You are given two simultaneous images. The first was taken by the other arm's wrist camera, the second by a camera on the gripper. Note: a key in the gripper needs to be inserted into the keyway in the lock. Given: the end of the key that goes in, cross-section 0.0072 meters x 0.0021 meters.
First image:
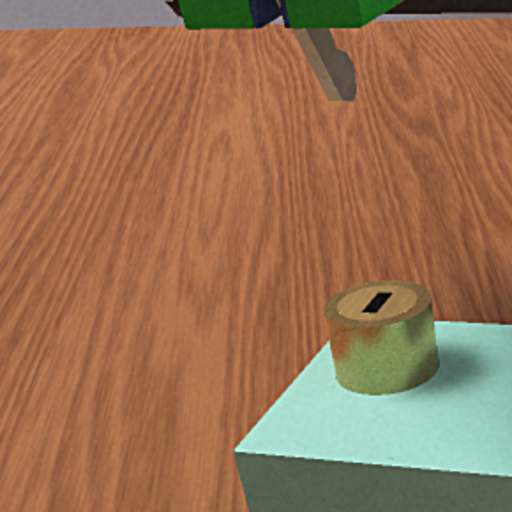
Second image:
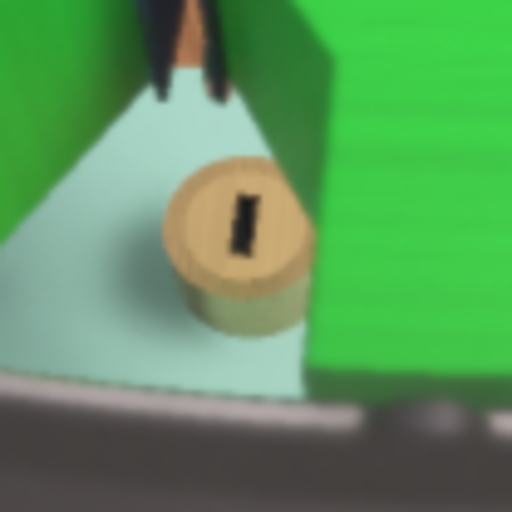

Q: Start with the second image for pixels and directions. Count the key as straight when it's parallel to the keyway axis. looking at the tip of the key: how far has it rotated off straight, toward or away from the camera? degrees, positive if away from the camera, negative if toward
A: -32°

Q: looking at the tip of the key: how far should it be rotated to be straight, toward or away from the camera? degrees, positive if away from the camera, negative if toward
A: +32°

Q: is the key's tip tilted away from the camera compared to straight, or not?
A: no

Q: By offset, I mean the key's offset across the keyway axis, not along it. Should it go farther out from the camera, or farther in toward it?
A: Farther out from the camera, 2.8 mm.

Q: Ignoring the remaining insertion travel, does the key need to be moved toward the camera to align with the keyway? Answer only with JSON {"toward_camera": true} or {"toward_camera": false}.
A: {"toward_camera": false}

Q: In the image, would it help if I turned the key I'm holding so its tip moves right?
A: Yes

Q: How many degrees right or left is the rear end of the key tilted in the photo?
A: 9° right.
